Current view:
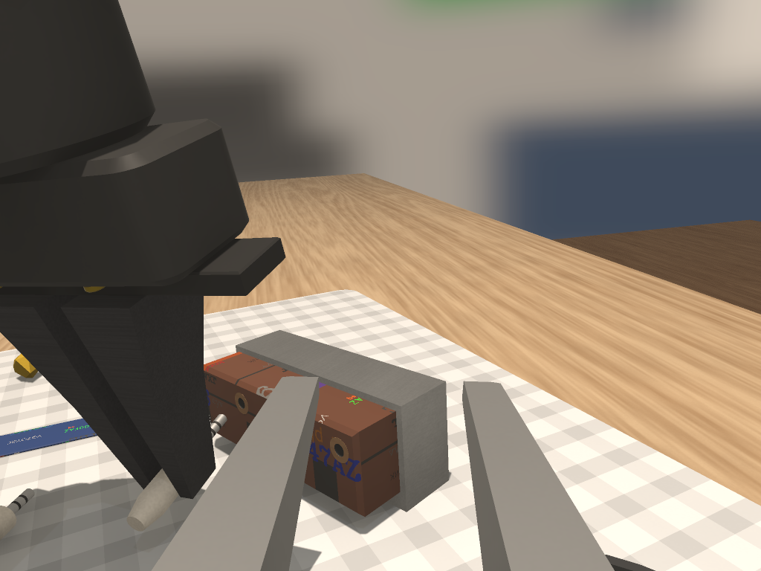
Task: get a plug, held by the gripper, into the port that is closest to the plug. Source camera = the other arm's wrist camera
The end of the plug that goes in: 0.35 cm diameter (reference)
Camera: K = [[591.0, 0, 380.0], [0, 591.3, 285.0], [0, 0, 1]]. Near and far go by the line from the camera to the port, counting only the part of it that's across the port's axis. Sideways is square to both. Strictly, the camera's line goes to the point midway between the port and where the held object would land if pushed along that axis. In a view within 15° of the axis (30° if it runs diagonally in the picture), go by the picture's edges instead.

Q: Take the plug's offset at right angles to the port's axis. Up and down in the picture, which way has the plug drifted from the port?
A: Down
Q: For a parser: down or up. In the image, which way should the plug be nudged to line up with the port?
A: up
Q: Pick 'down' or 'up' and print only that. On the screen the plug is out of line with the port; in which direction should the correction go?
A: up
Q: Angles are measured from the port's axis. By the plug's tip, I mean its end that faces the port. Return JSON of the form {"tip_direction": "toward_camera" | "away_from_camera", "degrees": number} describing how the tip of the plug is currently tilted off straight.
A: {"tip_direction": "away_from_camera", "degrees": 14}
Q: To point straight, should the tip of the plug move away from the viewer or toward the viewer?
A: toward
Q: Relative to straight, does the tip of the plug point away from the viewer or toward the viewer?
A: away
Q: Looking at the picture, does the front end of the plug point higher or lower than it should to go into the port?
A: higher
